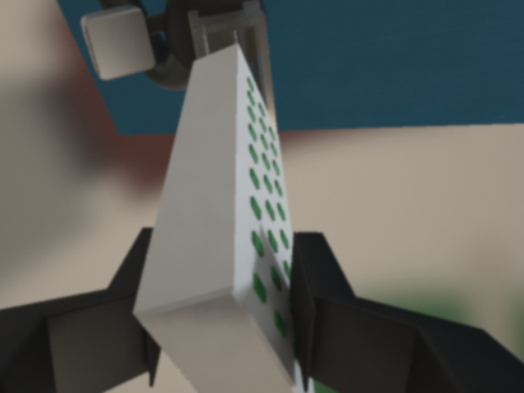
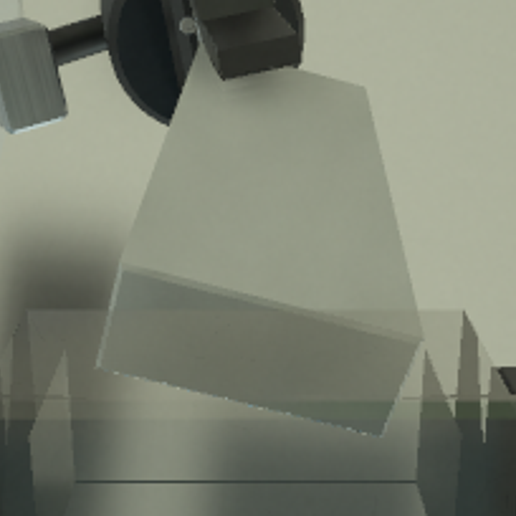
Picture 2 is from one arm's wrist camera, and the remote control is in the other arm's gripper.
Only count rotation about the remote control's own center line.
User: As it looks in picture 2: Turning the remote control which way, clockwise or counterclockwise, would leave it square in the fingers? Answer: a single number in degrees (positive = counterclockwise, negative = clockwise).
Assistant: +24.2
